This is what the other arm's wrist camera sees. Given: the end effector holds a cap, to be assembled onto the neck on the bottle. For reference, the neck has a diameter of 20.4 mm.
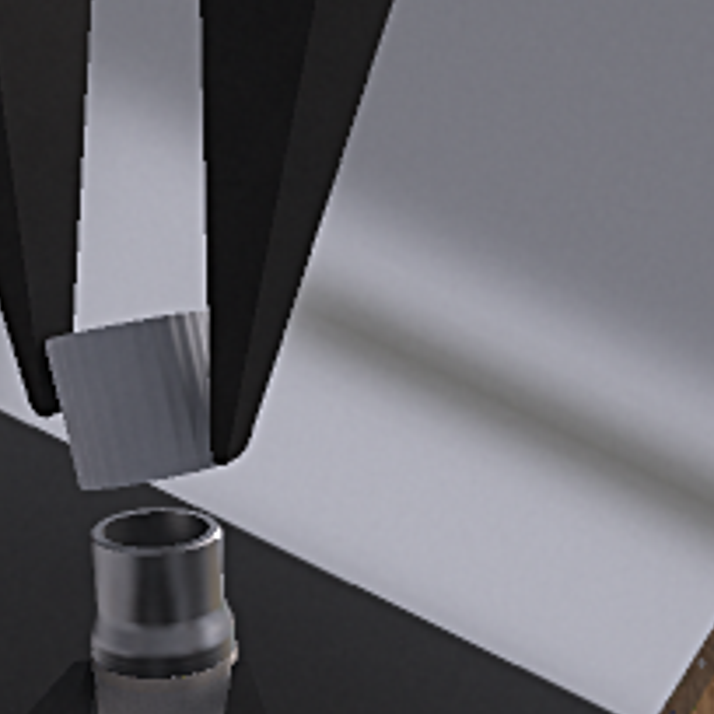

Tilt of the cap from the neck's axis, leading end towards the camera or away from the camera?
Towards
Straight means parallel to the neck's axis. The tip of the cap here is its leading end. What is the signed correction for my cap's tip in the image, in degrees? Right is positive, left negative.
-9°
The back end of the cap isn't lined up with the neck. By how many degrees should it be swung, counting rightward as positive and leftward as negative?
+9°
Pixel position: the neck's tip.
(156, 528)
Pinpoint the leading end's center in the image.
(160, 472)
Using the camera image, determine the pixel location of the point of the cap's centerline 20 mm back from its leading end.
(130, 338)
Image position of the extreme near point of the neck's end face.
(157, 550)
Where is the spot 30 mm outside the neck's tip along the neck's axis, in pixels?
(141, 328)
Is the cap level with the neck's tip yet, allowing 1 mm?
No
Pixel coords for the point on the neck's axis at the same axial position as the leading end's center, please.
(152, 476)
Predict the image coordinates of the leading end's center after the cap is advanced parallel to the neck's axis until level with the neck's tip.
(164, 523)
